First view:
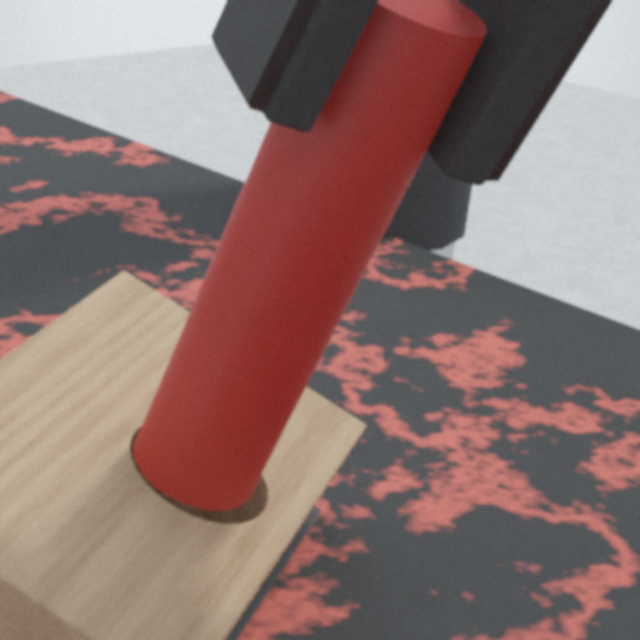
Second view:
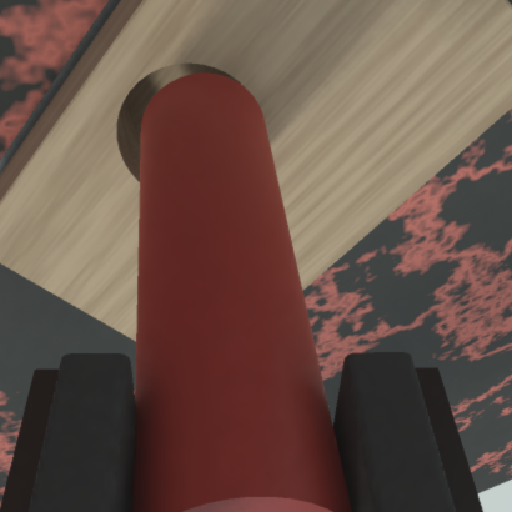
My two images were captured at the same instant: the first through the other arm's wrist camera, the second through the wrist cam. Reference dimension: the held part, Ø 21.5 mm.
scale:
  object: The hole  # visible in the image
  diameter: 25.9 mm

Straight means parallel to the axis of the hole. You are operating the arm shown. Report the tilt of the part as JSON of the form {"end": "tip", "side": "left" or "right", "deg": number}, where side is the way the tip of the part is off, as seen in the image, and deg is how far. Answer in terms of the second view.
{"end": "tip", "side": "left", "deg": 3}
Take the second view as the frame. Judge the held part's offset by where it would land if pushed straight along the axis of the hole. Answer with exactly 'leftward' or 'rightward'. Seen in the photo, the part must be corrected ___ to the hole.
leftward
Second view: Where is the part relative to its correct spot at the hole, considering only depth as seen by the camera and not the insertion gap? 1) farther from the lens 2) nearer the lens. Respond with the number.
2
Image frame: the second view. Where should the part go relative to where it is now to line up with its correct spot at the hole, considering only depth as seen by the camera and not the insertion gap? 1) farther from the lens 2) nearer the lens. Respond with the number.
1
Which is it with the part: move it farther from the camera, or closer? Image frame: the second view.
Move it farther from the camera, 1.4 mm.
